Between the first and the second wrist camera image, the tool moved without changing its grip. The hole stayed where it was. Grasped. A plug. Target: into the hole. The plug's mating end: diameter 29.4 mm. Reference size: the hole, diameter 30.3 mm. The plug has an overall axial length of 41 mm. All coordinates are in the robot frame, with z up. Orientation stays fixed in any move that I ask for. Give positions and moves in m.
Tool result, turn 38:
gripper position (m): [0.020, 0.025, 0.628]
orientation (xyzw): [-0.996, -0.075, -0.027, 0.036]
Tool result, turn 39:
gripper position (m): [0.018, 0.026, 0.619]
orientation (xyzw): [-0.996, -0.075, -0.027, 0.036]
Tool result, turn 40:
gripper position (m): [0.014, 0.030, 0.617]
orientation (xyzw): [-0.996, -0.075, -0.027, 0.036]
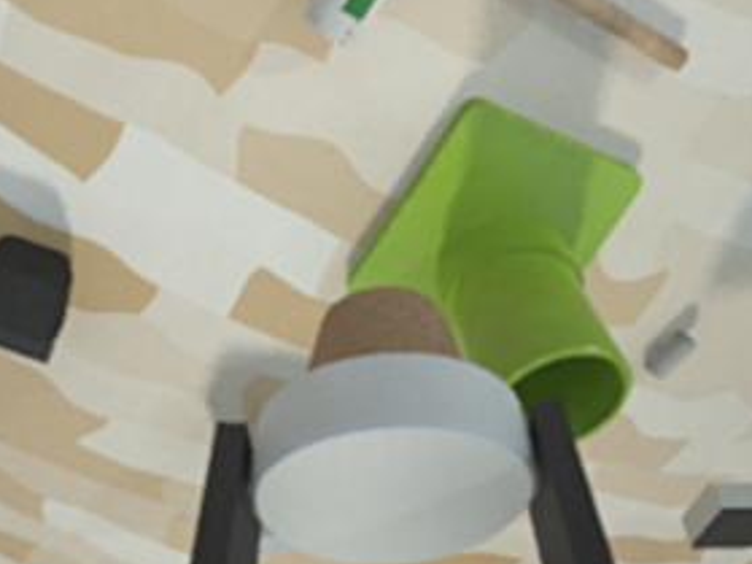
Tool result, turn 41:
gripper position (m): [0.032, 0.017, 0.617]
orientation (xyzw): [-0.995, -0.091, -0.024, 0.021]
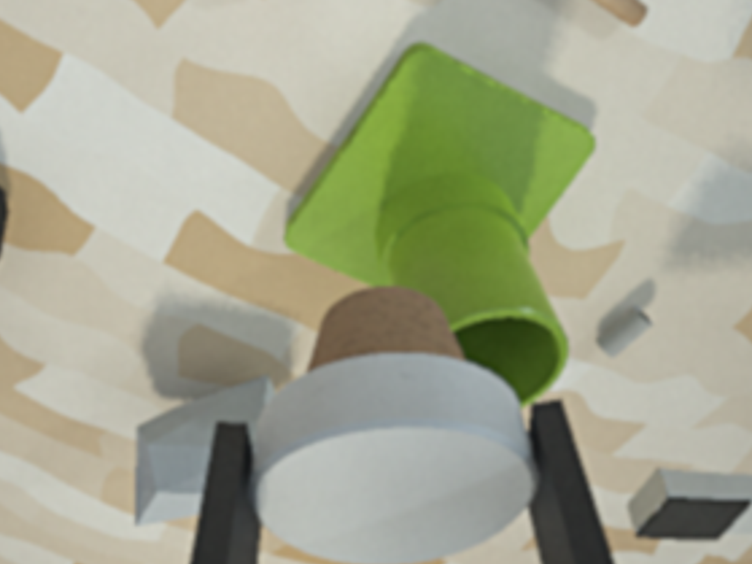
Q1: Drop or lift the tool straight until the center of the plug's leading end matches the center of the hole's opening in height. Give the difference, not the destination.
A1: [0.000, 0.000, -0.007]

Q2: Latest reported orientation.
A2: [-0.995, -0.091, -0.024, 0.021]
